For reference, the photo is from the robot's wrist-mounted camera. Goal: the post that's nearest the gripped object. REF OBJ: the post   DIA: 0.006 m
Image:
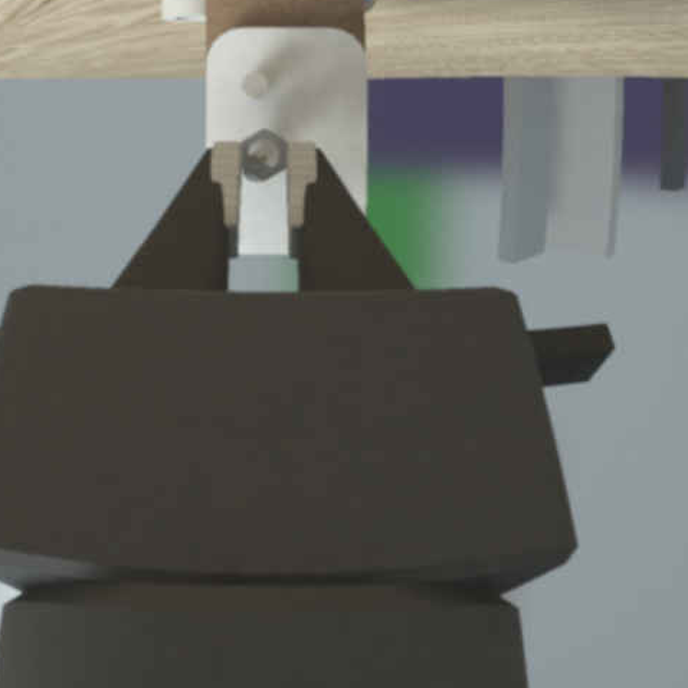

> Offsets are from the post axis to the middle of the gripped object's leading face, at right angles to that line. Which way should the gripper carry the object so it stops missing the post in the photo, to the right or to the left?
It should carry it to the left.
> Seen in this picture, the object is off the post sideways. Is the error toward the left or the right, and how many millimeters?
Toward the right, 1.9 mm
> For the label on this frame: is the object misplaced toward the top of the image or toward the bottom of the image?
Top
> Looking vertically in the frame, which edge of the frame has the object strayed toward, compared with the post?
The top edge
